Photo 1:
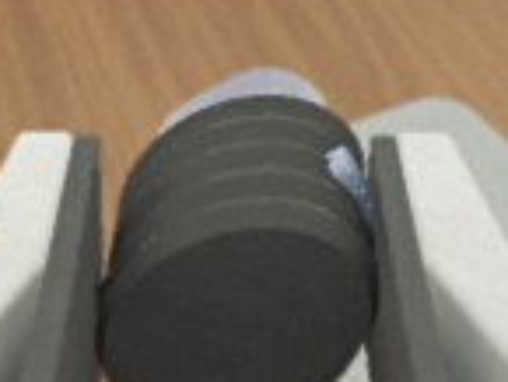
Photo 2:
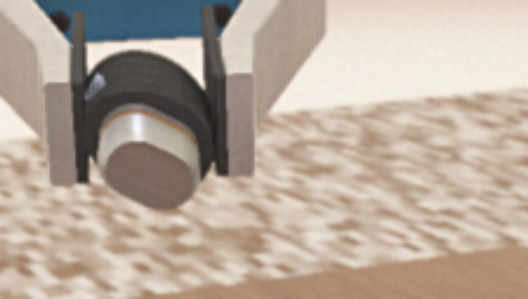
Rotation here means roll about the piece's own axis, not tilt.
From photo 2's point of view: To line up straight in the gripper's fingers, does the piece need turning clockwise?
no
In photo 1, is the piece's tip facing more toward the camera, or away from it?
away
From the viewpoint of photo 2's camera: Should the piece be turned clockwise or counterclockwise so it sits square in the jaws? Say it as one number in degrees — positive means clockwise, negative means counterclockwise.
-31
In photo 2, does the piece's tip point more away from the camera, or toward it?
toward
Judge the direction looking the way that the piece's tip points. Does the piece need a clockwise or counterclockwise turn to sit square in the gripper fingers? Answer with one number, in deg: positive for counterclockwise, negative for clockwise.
-31
